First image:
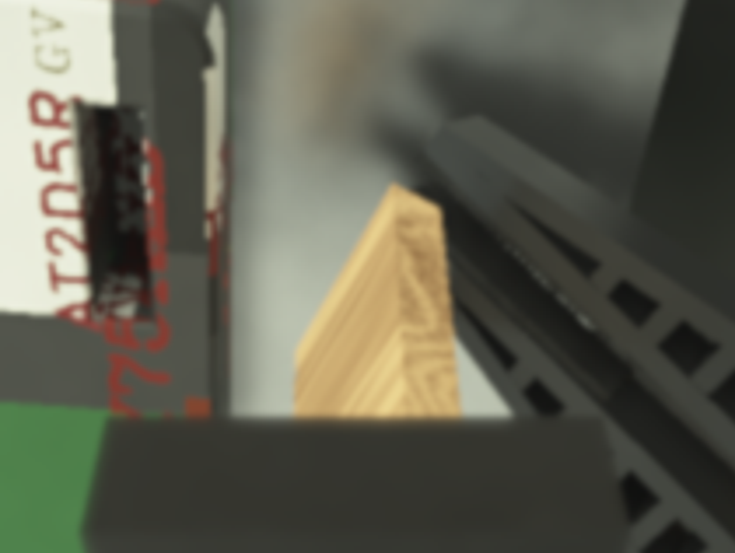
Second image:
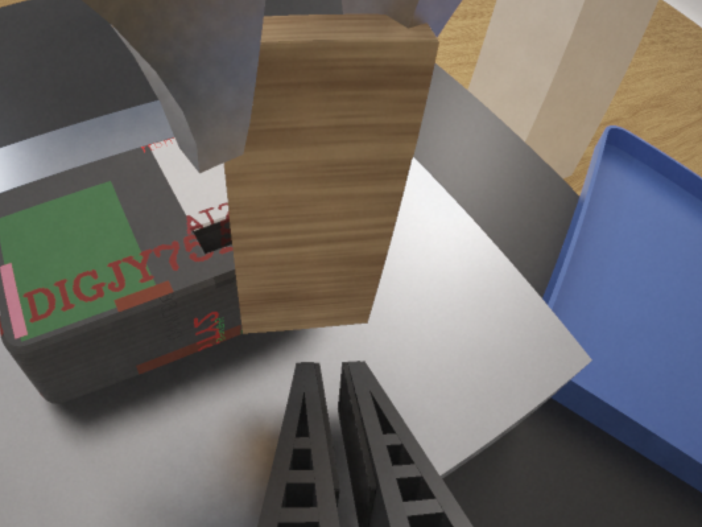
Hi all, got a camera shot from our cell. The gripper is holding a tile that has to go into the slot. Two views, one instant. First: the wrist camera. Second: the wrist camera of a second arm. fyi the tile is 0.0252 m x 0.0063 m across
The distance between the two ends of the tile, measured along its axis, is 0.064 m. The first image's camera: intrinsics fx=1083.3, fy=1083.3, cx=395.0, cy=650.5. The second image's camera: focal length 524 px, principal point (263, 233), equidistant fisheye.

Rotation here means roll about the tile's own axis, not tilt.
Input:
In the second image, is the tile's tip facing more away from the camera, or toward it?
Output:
away
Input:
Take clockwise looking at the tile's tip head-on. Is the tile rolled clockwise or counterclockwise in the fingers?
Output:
counterclockwise
